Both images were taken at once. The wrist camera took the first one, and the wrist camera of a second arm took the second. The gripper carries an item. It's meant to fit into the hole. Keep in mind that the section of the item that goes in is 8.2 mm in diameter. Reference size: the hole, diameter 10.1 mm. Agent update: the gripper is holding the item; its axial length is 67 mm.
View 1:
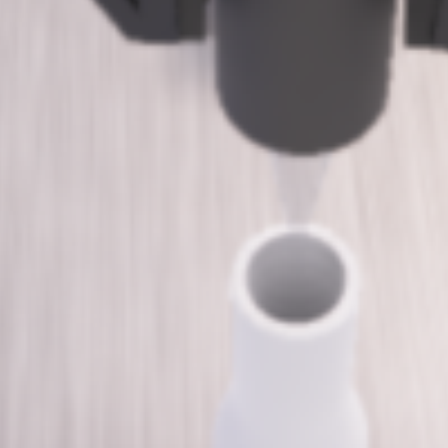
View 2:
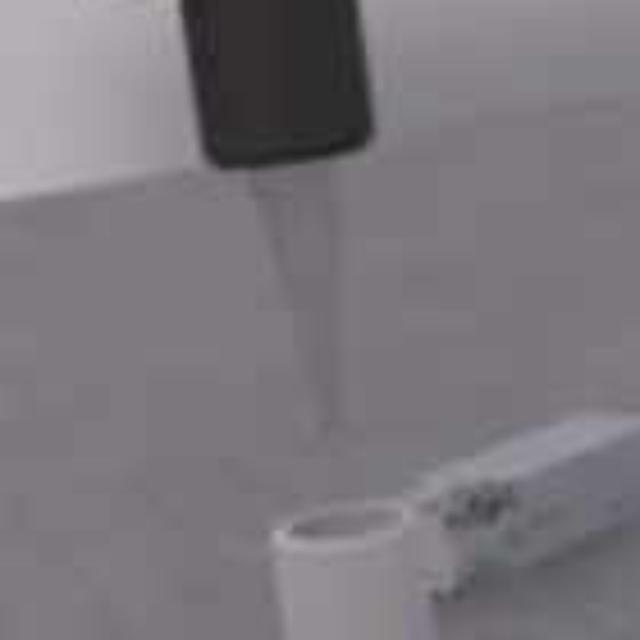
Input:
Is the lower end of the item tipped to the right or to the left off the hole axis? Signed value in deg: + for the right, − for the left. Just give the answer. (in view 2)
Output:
0
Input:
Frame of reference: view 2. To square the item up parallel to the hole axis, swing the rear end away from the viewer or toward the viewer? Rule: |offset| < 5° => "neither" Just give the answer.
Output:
neither
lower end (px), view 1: [297, 231]
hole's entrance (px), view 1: [295, 277]
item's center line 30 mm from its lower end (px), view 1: [304, 33]
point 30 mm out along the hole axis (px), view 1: [302, 96]
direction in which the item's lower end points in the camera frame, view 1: [-0.01, 0.69, 0.72]
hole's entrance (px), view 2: [344, 523]
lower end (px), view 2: [330, 424]
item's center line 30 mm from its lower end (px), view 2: [277, 63]
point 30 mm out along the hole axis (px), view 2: [293, 169]
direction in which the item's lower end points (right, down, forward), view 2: [0.14, 0.97, 0.18]
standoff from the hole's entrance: 9 mm
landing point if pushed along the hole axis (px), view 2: [344, 523]
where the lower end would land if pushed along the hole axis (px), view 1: [295, 277]
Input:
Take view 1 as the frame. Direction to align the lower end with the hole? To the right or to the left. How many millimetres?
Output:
0 mm
